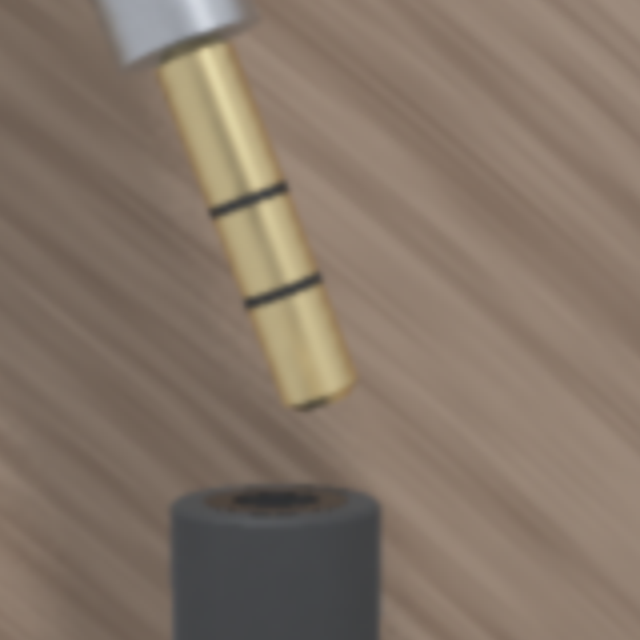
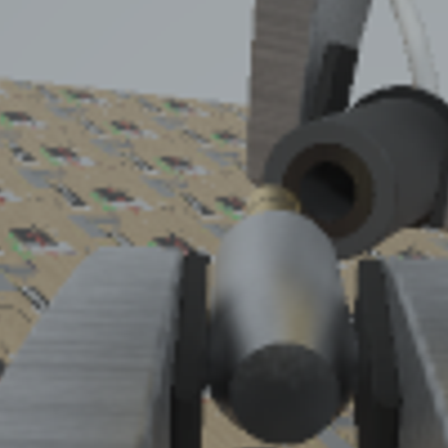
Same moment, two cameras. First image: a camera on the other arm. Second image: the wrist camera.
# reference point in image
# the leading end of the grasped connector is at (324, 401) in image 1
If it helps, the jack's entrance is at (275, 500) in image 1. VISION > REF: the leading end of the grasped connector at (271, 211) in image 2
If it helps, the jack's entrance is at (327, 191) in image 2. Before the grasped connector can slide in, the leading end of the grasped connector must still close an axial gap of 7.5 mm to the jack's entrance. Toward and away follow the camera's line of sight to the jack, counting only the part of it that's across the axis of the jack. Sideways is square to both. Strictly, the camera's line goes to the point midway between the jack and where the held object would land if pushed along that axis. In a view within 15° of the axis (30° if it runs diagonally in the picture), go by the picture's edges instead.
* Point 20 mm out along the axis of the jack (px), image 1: (276, 243)
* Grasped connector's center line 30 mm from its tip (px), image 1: (189, 46)
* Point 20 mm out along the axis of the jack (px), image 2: (268, 219)
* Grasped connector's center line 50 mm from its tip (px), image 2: (279, 327)
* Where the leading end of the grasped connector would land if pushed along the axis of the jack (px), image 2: (293, 201)
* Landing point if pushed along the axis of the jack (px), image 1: (324, 495)

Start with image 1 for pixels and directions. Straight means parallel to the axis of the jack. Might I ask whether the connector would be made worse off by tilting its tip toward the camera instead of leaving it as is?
No

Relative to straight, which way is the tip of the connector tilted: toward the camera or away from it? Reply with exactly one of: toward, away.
away

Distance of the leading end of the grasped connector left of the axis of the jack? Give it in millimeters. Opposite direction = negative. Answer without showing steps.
-3.8

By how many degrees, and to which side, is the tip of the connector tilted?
20° to the right

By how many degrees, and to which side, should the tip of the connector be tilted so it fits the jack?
20° to the left

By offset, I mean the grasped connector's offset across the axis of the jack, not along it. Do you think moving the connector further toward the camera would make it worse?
No

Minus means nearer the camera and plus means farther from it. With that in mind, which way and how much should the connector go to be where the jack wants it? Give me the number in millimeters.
-2.3 mm
